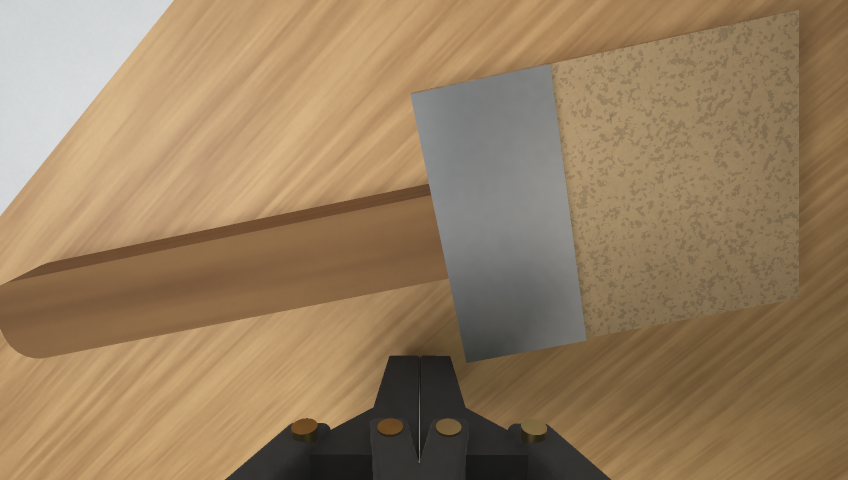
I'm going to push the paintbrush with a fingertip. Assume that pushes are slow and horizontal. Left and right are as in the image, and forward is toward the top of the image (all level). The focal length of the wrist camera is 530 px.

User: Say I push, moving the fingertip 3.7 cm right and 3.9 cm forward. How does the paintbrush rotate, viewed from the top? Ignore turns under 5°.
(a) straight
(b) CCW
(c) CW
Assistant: b
